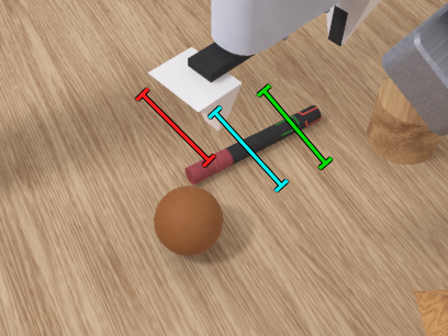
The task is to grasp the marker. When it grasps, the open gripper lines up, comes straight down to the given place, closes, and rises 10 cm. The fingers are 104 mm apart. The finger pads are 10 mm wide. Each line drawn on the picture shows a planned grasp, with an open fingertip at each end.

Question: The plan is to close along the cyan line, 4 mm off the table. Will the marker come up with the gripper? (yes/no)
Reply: yes
